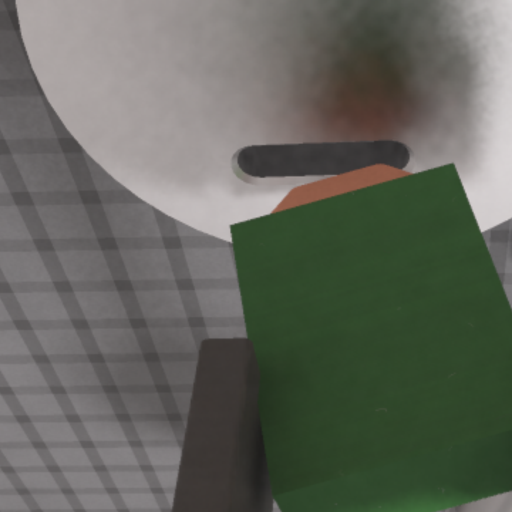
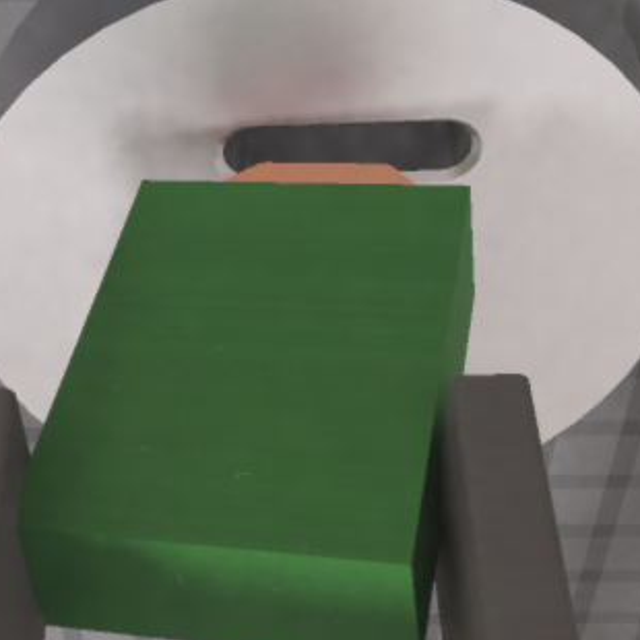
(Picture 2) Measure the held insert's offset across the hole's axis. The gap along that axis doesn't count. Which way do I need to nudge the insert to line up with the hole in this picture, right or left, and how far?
Right, 2.8 mm
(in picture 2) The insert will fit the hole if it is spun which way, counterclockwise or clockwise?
clockwise
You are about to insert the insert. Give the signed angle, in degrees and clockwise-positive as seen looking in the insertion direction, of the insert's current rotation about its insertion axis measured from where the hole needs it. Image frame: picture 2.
-7°
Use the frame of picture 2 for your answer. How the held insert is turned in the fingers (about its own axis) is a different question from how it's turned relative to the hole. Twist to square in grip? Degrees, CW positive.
+7°
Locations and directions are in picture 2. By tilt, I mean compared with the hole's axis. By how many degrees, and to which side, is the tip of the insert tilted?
13° to the right
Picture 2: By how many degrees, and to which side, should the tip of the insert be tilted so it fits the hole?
13° to the left
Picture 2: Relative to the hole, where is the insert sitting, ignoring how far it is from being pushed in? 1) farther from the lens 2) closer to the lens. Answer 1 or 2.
2
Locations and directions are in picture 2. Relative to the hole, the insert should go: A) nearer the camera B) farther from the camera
B
